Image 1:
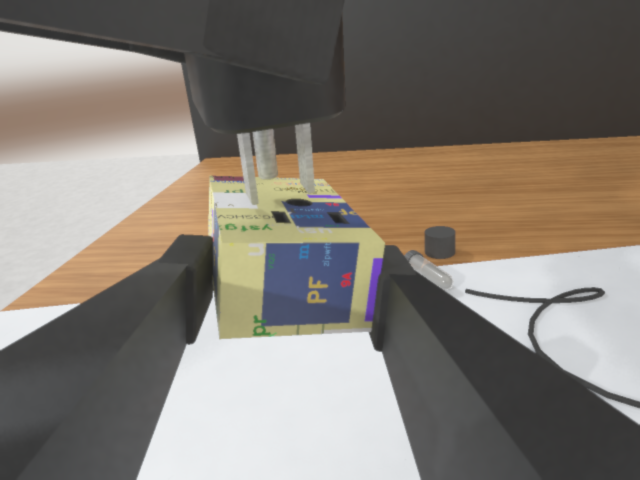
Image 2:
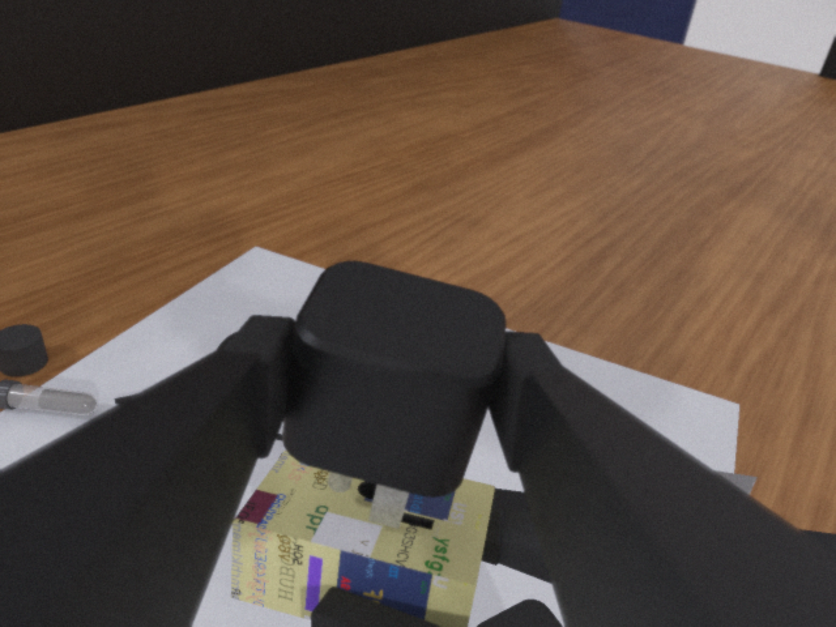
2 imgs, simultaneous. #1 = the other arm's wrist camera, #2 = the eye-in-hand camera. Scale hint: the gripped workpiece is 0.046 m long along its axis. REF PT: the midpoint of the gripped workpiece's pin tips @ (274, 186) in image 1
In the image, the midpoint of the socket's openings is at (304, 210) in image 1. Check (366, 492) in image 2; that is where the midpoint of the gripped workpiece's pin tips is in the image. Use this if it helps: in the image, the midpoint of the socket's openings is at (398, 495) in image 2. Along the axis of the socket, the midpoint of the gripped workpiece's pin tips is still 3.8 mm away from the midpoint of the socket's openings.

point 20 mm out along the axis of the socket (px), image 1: (312, 120)
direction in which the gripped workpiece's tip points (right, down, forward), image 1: [0.06, 0.87, 0.49]
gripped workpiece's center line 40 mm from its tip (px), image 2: (400, 342)
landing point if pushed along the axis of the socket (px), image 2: (364, 507)
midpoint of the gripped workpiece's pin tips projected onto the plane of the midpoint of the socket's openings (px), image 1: (273, 202)
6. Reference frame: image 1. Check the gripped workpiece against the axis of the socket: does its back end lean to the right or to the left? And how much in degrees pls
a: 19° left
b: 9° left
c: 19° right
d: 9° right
b
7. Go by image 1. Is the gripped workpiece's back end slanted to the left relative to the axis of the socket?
yes
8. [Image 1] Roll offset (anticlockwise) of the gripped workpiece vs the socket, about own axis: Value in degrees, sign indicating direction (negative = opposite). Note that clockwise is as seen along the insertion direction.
5
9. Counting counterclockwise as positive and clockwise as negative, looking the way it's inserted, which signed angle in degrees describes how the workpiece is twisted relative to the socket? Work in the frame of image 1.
5°
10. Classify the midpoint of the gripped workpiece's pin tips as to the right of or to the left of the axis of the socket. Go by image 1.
left
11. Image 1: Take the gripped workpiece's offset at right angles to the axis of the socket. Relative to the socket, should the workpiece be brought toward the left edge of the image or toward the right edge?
It should be brought toward the right edge.
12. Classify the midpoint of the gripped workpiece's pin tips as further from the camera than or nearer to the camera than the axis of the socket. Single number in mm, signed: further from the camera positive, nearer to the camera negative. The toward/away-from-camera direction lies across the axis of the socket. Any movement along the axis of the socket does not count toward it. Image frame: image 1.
4
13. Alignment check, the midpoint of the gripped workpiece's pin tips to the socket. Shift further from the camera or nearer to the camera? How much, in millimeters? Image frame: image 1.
nearer, 4 mm
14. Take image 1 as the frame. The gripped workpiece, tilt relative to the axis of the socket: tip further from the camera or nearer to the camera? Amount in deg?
further, 9°
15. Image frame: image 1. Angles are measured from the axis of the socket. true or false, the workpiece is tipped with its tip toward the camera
false
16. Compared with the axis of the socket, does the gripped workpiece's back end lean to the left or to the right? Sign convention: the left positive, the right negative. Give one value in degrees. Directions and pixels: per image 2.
-5
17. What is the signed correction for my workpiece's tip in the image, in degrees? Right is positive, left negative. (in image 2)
5°
